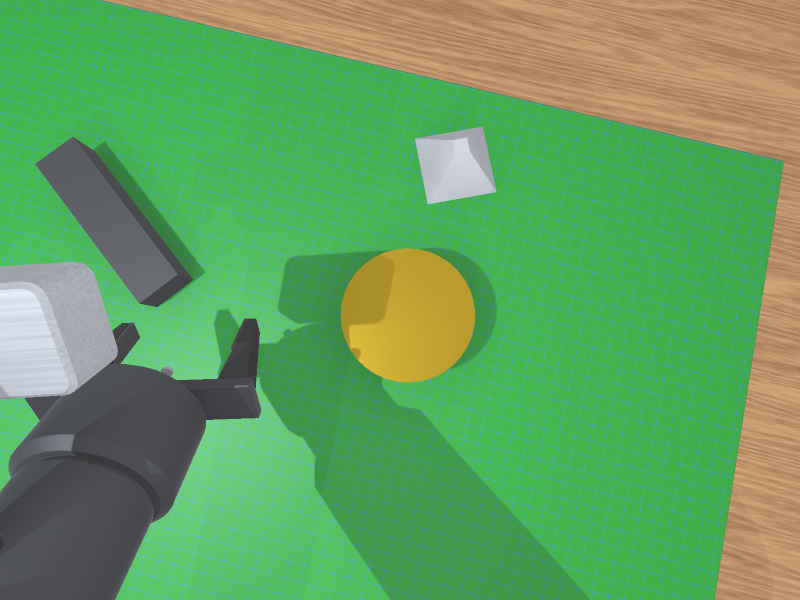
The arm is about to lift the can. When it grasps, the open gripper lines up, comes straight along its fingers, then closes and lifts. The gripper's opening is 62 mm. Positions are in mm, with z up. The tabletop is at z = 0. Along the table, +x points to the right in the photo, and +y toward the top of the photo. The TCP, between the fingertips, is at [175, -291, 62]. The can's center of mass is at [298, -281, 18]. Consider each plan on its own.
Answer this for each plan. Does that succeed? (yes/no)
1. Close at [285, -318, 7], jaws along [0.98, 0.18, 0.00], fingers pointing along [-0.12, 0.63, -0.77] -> no
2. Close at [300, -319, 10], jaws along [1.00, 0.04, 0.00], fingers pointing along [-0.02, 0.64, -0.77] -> no
